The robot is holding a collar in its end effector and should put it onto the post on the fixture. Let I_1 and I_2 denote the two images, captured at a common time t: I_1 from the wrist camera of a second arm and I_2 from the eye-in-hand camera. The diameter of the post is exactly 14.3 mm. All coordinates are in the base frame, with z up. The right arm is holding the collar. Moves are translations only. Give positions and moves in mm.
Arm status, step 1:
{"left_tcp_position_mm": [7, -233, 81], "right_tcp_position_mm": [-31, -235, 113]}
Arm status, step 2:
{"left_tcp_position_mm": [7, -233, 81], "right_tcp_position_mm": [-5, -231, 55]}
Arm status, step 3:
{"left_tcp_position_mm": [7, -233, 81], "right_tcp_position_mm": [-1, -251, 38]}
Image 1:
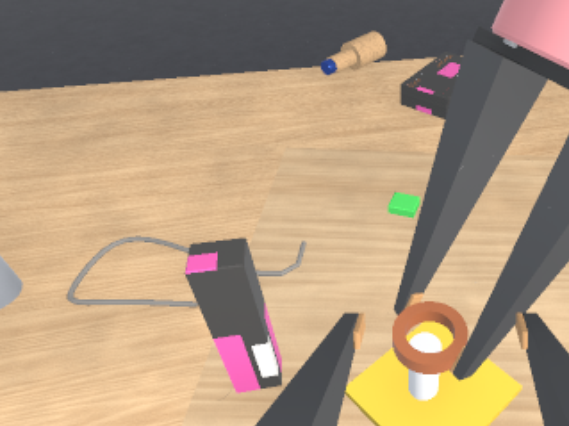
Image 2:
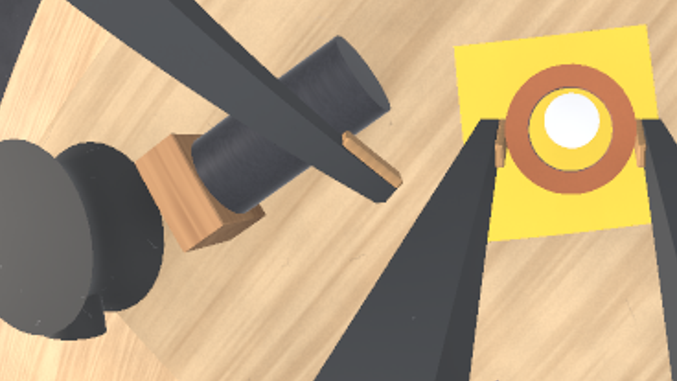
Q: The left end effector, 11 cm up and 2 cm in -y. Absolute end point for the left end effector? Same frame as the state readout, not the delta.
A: [7, -253, 191]
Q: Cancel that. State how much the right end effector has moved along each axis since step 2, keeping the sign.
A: [4, -20, -17]
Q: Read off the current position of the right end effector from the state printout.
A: [-1, -251, 38]
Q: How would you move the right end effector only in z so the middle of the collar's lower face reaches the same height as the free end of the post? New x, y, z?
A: [-1, -251, 36]
